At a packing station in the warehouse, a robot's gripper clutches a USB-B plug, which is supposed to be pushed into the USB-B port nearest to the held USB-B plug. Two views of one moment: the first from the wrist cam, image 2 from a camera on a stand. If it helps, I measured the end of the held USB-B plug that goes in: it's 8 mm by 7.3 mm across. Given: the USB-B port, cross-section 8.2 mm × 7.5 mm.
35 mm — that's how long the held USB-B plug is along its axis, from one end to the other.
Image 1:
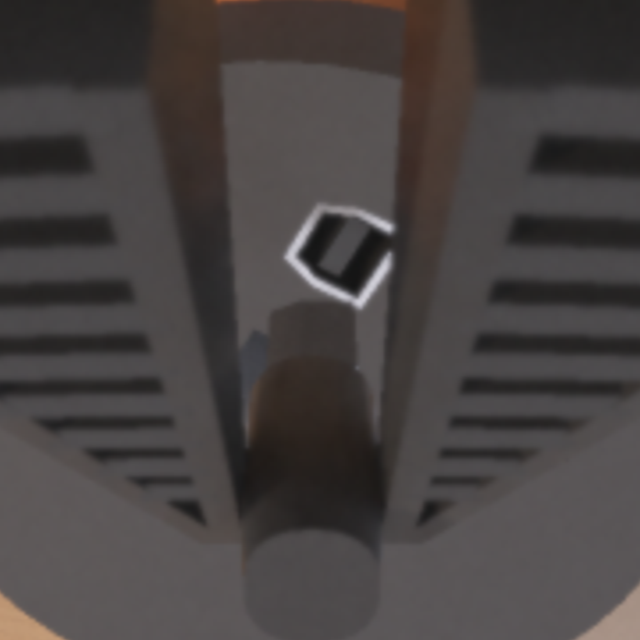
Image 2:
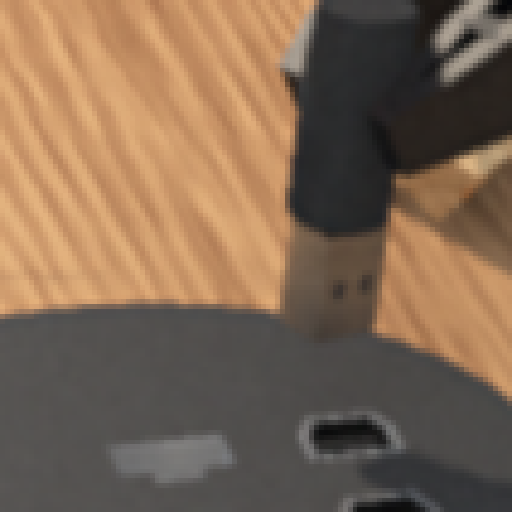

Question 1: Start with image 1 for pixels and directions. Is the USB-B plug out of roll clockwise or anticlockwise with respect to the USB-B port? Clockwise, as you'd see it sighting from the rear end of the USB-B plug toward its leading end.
Anticlockwise
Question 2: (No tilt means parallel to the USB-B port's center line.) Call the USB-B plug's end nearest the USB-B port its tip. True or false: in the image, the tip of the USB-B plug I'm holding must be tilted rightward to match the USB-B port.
True
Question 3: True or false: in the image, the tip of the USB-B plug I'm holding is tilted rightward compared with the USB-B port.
False
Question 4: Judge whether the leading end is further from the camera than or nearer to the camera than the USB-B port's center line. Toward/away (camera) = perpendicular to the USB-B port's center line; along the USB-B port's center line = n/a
Further
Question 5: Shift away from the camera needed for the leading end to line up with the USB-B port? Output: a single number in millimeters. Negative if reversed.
-1.8
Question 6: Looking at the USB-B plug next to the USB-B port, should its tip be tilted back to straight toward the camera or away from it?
Its tip should be tilted back toward the camera.
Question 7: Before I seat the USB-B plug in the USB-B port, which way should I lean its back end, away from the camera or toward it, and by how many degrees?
Away from the camera, by 7 degrees.
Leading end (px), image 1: [311, 338]
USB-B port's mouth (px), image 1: [343, 251]
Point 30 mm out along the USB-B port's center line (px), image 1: [317, 453]
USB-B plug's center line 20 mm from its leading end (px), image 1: [311, 464]
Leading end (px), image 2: [321, 324]
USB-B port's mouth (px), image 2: [348, 435]
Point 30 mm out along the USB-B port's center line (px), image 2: [343, 166]
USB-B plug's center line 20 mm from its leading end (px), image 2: [347, 143]
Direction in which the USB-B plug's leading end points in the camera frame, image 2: [-0.11, 0.94, 0.33]
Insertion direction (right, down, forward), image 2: [0.04, 0.94, 0.34]
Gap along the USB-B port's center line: 12.4 mm
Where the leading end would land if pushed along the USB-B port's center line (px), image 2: [323, 433]
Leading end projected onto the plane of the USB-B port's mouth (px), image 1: [322, 264]
